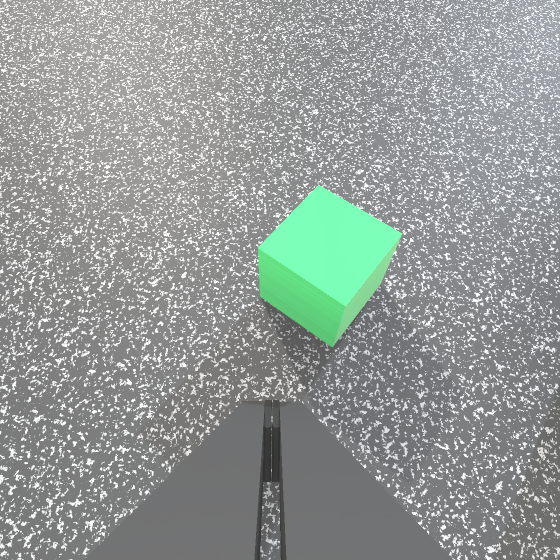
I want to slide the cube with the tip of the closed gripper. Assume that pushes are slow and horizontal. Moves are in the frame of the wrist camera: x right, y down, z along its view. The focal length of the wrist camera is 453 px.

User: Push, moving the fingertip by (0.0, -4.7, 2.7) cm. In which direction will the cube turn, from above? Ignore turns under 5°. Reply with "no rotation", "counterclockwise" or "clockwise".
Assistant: clockwise

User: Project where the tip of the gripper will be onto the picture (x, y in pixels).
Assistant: (272, 270)

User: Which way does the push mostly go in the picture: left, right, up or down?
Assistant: up

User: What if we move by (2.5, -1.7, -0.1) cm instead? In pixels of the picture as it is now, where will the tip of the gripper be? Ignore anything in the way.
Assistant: (354, 367)

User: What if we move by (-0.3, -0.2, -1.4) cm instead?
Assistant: (258, 433)
